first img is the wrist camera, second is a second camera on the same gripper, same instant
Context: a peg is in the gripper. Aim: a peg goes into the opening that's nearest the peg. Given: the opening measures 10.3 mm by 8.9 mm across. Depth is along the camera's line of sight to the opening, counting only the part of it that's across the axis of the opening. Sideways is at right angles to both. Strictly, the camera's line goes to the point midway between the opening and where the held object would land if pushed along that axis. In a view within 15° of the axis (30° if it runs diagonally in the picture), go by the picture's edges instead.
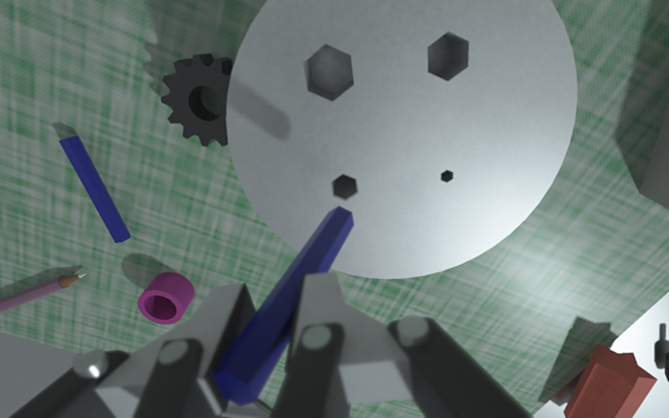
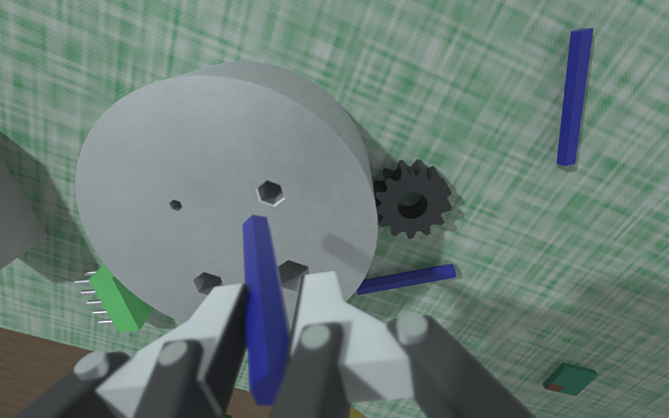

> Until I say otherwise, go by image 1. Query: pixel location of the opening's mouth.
(344, 187)

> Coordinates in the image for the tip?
(341, 218)

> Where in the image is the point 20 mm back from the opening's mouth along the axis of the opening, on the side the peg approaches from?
(343, 212)

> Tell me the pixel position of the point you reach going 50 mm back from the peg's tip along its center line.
(257, 349)

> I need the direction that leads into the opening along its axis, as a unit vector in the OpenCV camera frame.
[0.02, -0.45, 0.89]

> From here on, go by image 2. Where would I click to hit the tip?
(256, 226)

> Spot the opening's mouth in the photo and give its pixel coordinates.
(270, 193)

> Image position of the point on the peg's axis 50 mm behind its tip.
(271, 350)

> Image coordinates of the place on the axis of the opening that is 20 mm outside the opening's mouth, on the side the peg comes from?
(257, 220)

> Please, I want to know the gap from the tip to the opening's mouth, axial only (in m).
0.024 m

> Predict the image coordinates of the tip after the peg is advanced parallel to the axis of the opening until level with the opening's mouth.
(271, 193)

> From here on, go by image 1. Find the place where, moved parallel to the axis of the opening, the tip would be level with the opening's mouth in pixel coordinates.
(342, 187)

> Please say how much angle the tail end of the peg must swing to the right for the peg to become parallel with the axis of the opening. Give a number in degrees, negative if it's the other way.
17

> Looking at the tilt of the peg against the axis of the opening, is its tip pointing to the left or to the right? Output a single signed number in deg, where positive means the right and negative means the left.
17

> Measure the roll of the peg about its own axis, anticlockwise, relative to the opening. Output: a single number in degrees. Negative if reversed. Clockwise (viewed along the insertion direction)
2

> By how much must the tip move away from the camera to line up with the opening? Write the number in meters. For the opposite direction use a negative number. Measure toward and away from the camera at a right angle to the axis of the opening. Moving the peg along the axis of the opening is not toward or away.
0.000

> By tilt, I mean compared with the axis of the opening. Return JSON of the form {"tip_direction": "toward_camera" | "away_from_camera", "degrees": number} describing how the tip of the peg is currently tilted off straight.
{"tip_direction": "toward_camera", "degrees": 3}

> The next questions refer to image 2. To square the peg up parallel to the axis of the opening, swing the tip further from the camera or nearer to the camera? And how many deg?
Nearer, 10°
